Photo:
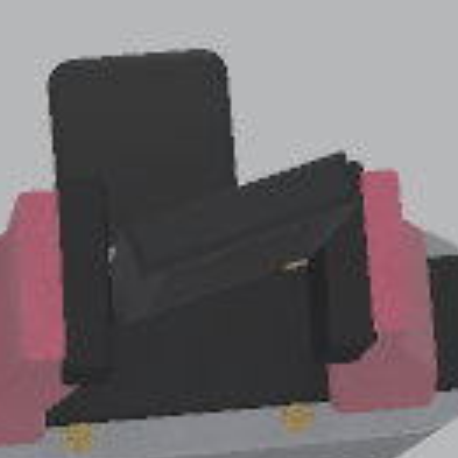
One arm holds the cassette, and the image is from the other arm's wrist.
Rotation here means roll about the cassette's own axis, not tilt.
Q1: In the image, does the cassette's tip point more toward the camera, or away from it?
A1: Toward

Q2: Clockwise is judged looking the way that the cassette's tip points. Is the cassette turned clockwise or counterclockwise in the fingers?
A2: Clockwise

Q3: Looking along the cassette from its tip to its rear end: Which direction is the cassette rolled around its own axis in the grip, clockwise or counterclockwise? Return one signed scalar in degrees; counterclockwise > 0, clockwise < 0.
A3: 16

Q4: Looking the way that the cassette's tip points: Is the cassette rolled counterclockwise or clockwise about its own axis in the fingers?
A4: Clockwise
